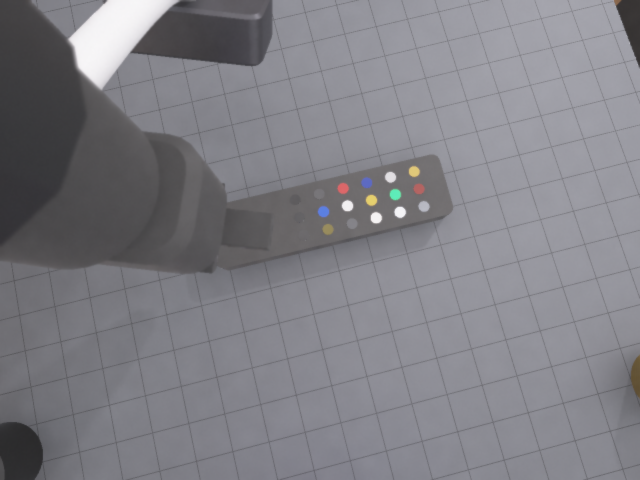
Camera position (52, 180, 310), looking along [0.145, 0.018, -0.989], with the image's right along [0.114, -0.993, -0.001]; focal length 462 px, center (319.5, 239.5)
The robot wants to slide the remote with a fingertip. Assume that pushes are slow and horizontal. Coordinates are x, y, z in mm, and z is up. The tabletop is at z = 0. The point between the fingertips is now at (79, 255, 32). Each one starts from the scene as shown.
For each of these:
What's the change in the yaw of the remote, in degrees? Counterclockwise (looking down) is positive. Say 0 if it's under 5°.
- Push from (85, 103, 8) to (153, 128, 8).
27
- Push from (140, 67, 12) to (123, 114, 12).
0
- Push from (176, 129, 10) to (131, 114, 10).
-19
